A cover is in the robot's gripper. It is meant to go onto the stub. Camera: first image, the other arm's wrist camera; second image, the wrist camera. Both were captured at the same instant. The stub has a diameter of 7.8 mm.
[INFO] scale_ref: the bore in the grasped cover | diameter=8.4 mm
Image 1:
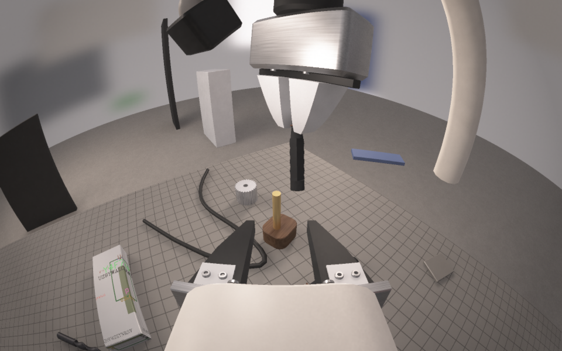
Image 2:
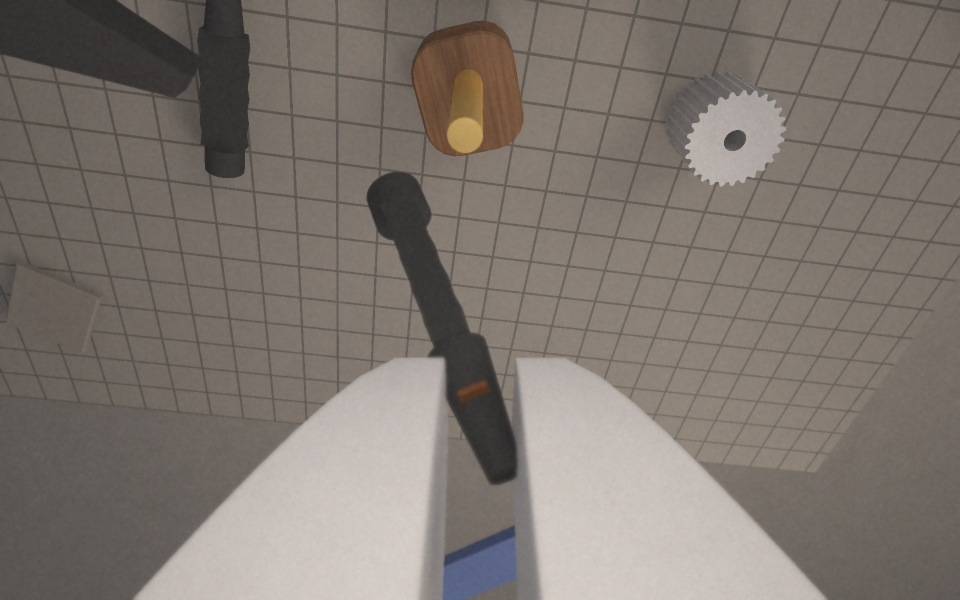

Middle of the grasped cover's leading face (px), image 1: (297, 189)
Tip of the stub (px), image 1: (276, 193)
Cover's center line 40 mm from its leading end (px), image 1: (296, 142)
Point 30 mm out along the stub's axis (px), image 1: (276, 164)
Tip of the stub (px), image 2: (465, 135)
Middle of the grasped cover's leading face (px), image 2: (393, 193)
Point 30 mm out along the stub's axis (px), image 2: (461, 192)
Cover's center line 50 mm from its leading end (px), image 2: (470, 385)
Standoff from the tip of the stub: 7 mm
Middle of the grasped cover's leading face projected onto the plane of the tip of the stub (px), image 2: (397, 179)
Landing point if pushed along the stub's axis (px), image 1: (297, 196)
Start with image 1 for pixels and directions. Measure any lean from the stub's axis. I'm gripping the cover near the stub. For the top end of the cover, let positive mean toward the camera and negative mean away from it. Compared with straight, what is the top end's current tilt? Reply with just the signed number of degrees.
-26
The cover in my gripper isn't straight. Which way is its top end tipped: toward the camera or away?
Away from the camera.
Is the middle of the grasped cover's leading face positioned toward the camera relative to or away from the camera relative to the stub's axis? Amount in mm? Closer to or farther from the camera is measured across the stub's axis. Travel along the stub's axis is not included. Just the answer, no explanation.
Toward, 4 mm
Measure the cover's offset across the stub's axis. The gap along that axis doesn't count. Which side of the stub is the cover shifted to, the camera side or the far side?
The camera side, 4 mm.
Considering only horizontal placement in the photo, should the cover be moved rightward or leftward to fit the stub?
It should be moved leftward.
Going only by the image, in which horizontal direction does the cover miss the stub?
Rightward
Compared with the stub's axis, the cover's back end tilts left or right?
Left
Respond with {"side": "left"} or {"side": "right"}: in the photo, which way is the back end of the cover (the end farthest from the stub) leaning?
{"side": "left"}
